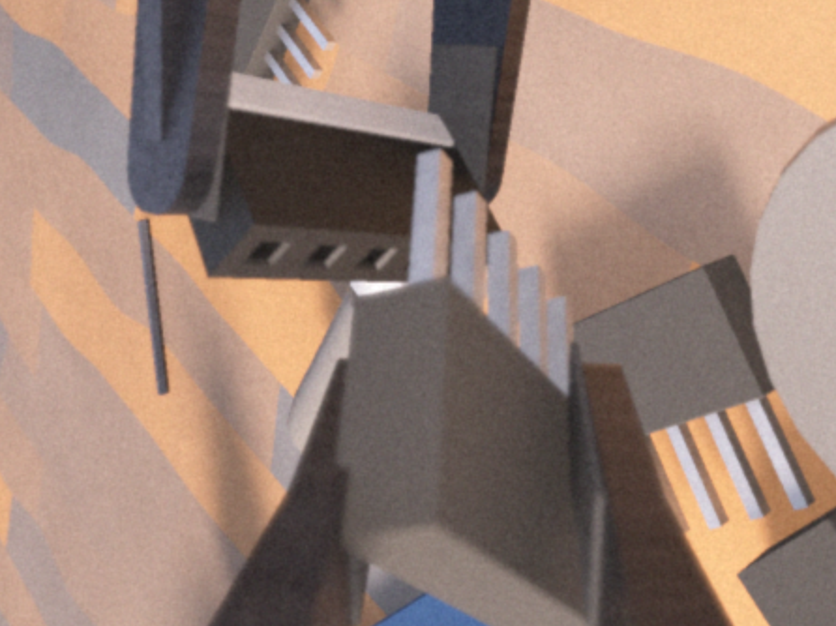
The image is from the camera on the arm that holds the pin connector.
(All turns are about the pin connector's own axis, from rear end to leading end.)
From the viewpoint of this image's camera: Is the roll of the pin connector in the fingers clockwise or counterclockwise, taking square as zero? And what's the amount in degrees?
26 deg counterclockwise

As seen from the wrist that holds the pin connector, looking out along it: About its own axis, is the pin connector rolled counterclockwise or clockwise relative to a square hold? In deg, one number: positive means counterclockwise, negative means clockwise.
26

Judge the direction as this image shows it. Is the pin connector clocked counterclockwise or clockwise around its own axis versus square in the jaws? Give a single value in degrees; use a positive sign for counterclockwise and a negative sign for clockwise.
26
